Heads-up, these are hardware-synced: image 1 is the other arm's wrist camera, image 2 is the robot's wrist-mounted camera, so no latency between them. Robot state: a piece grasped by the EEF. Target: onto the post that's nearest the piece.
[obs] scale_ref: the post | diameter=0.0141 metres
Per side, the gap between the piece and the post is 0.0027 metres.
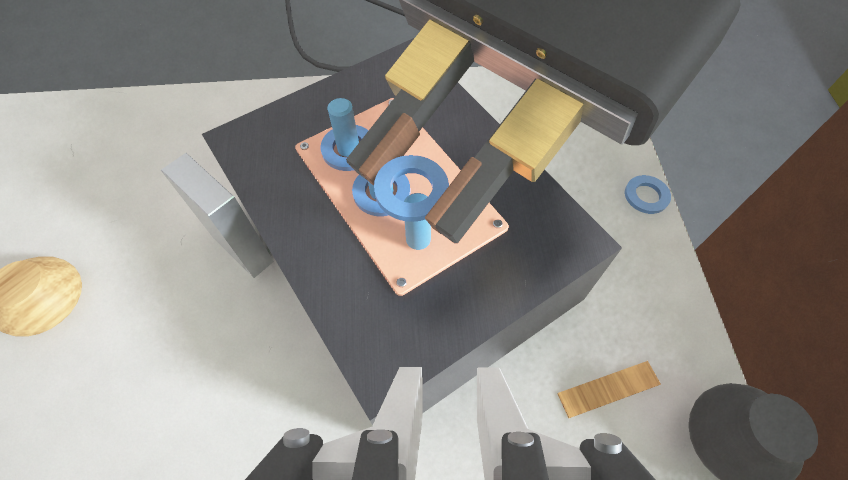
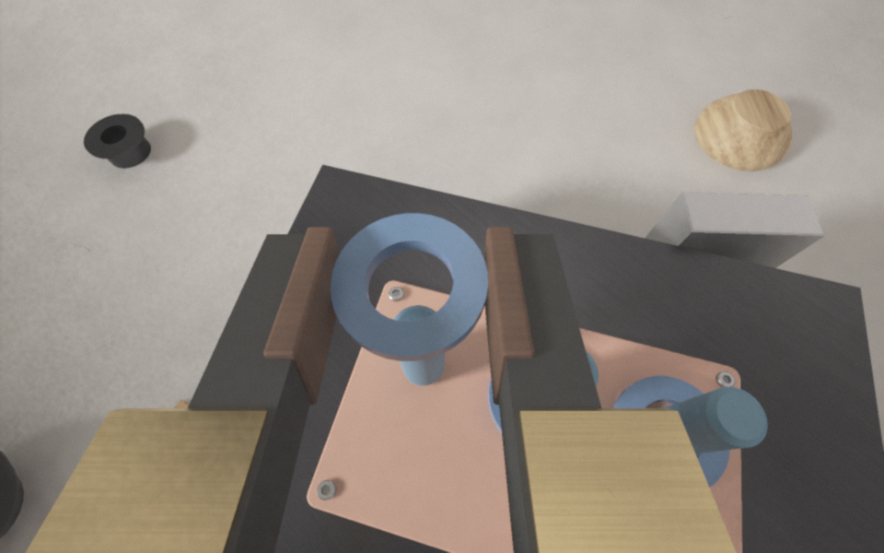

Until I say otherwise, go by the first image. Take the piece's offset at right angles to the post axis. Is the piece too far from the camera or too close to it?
Too close to the camera, by 3.6 mm.

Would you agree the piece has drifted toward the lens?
Yes

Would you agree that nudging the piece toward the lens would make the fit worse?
Yes

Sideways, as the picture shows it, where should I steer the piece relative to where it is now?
Further right
